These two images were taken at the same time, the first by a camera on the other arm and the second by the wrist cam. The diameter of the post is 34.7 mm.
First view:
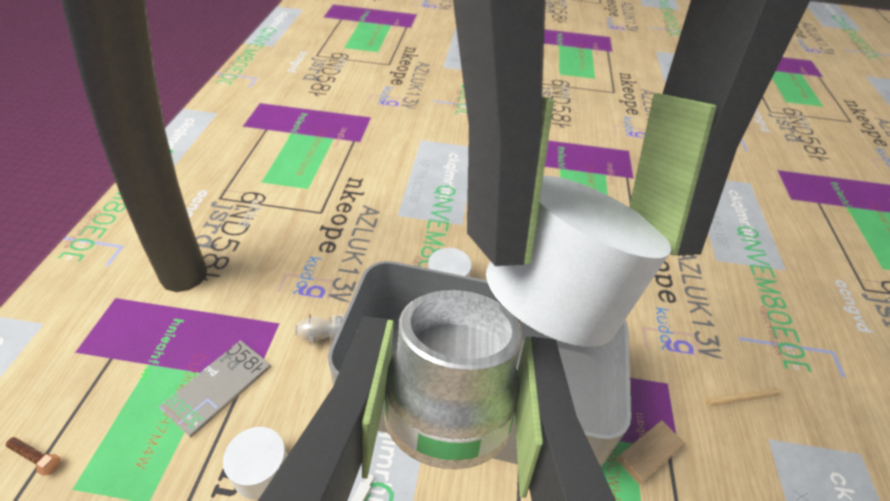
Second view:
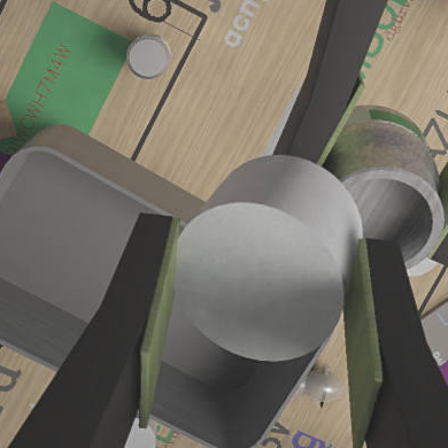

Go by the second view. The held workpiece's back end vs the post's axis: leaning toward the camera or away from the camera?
toward

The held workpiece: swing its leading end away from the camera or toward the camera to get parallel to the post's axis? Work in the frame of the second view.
toward

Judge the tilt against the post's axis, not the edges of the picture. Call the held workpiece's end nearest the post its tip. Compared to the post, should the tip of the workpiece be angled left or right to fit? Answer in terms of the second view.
Left.

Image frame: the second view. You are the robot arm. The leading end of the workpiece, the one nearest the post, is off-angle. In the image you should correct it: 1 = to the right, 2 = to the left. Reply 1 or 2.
2

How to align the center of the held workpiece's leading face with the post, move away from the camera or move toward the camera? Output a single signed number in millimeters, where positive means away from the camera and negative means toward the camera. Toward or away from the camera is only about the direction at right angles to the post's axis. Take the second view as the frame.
+7.2

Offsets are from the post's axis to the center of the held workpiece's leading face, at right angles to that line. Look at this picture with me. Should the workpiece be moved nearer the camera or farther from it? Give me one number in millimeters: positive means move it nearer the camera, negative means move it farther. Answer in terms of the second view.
-7.2 mm
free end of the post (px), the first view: [461, 324]
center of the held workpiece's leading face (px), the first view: [550, 298]
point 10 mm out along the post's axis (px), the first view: [465, 294]
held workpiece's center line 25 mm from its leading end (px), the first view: [592, 224]
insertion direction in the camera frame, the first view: [-0.10, 0.86, 0.50]
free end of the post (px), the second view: [379, 224]
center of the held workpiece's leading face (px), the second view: [285, 226]
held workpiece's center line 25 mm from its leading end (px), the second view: [258, 276]
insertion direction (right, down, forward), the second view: [0.04, -0.40, 0.91]
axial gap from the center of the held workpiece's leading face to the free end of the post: 7.4 mm
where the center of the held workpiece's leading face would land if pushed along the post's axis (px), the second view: [285, 210]
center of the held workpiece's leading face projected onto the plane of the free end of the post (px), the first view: [545, 319]

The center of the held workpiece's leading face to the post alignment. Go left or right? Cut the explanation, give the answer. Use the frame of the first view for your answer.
left

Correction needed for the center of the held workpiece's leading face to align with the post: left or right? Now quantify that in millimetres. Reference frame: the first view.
left, 23.0 mm
